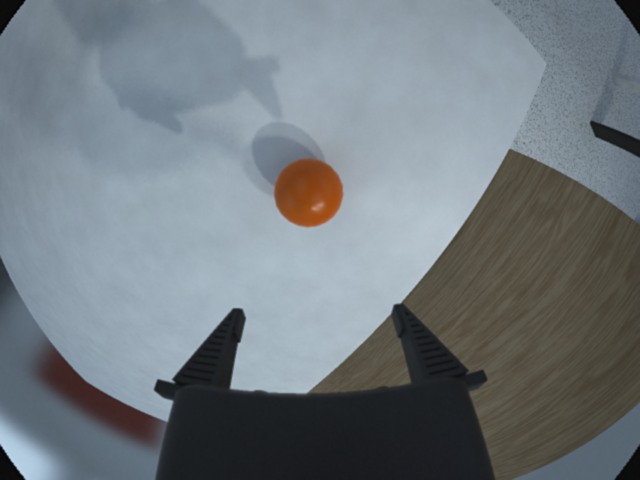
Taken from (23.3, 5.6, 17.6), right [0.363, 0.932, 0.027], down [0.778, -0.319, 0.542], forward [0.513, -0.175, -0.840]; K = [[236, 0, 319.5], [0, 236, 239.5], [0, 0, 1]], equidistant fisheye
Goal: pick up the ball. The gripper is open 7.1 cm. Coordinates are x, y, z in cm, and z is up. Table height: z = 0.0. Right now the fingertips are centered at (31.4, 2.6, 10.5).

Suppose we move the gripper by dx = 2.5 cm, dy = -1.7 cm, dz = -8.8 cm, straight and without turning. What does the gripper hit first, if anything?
Nothing
